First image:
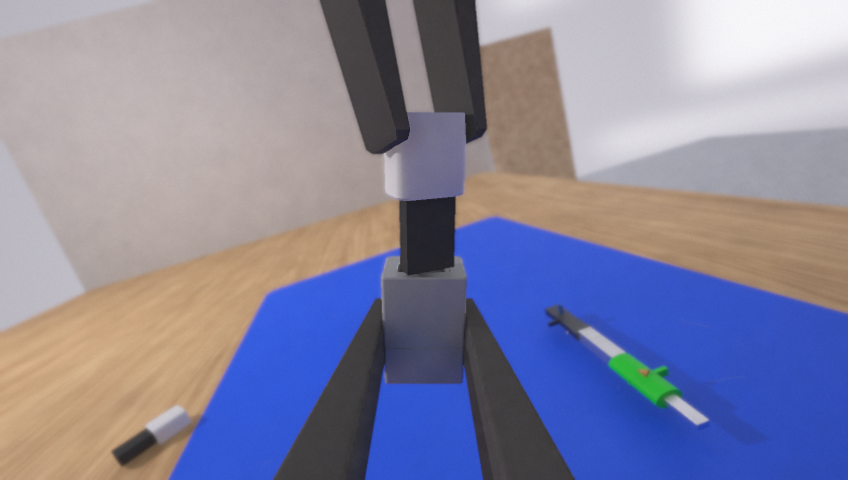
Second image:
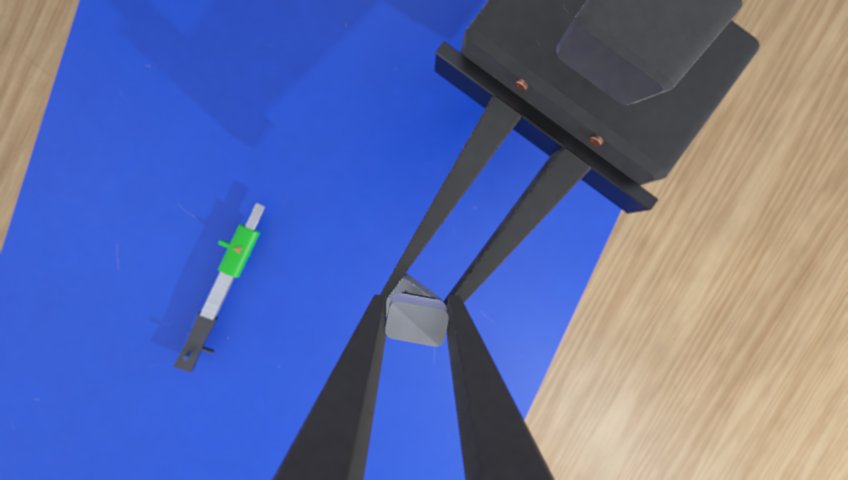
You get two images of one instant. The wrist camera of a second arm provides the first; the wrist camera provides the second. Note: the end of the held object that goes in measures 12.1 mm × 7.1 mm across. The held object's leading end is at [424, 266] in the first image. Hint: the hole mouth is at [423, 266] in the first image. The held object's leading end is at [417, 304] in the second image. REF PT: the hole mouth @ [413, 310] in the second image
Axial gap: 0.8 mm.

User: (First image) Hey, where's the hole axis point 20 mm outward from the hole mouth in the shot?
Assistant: [423, 185]
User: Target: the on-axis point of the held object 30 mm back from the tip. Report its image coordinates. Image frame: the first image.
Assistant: [424, 136]
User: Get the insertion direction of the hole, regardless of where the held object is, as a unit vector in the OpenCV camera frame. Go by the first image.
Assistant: [0.00, 0.95, 0.30]
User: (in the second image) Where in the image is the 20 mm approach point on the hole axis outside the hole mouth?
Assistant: [412, 320]
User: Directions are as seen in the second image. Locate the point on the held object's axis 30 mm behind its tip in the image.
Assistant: [416, 320]
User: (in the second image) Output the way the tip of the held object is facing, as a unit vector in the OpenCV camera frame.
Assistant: [-0.02, 0.03, 1.00]
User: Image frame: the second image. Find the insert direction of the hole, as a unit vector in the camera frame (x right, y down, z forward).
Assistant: [-0.02, 0.03, 1.00]
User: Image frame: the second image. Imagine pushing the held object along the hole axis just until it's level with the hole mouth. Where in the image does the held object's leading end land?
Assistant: [417, 304]
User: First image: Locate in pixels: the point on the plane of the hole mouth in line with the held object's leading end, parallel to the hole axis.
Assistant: [424, 269]
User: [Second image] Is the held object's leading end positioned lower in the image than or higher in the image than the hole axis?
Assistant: Higher
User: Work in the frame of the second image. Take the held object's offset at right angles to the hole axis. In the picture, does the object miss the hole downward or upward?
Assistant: It misses upward in the picture.
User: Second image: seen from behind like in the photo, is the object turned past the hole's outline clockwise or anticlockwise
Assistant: anticlockwise
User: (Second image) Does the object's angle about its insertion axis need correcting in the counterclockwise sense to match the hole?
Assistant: No.
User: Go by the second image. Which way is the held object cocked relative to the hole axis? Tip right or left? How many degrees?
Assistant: 0 deg
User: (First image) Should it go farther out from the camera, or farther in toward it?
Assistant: Farther out from the camera, 2 mm.
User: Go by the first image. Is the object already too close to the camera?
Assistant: Yes
